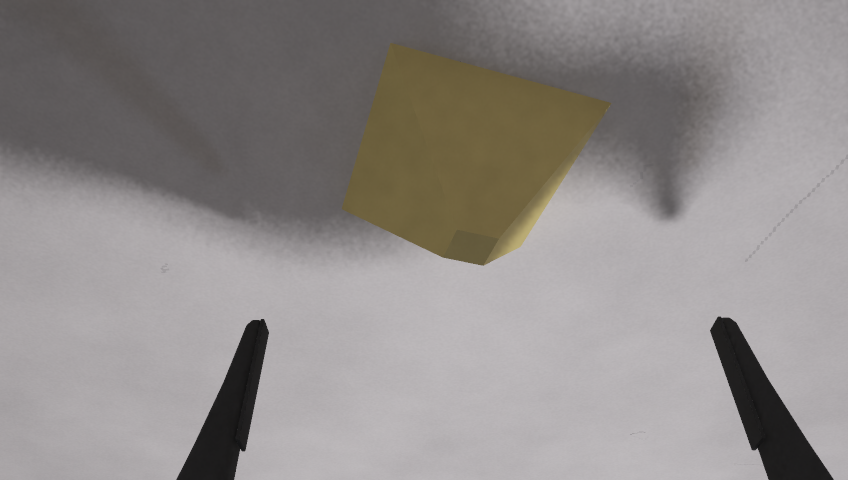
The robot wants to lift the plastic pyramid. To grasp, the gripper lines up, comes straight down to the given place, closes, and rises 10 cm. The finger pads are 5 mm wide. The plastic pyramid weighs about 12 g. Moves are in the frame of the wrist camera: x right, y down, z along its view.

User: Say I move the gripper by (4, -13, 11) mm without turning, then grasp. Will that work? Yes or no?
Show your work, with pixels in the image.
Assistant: Open fingertips: (299, 252) and (708, 249)
Their height above the table: 5 mm
Way in: clear.
The fingers overlap it by 2 mm from their tips.
They meet a corner or a slope.
That's too steep for friction to hold.
Answer: No
